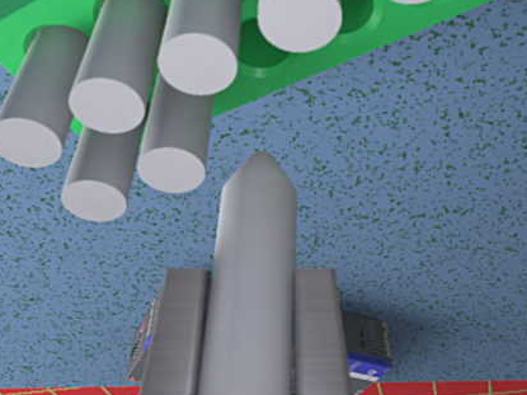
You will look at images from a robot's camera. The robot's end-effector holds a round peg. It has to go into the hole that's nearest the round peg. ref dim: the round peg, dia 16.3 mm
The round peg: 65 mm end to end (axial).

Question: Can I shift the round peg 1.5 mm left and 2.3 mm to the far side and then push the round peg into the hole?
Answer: No. That move goes the wrong way. Swing the round peg's back end 6° to the near side, pivoting on its tip. Move the round peg 1.5 mm left and 2.3 mm to the near side. Then guide it straight in.
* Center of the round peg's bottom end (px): (262, 158)
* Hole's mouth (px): (260, 48)
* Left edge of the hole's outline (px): (229, 46)
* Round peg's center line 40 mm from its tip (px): (249, 331)
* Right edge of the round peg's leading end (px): (274, 159)
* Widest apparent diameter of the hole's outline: 63 px
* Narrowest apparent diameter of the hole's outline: 50 px
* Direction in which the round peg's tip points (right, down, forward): [0.04, -0.75, 0.66]
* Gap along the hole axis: 37.8 mm
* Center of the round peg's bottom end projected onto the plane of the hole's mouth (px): (266, 55)
